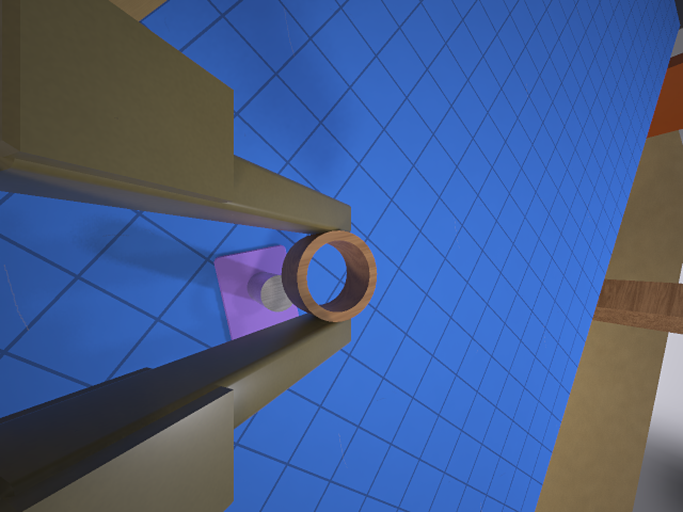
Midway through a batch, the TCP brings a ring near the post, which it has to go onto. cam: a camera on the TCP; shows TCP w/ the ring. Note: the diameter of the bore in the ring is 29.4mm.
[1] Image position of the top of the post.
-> (279, 293)

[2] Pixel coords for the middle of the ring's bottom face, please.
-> (319, 273)

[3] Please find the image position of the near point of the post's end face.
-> (261, 289)

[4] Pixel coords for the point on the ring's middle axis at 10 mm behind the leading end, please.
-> (329, 274)

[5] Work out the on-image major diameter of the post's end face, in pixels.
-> 38

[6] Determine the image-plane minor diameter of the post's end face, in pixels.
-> 35

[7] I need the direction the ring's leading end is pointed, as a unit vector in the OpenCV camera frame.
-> [-0.50, 0.00, 0.87]

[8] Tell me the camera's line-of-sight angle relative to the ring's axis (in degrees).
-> 25.5

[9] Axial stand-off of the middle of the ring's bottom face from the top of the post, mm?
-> 60.9 mm

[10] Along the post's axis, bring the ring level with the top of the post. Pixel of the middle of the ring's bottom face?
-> (280, 268)

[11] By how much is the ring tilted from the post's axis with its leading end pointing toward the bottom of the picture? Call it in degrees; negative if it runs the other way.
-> +0.2

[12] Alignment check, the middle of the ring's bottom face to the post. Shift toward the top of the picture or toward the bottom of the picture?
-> down

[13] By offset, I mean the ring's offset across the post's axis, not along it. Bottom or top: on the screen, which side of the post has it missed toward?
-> top

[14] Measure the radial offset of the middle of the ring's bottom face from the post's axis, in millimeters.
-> 16.7
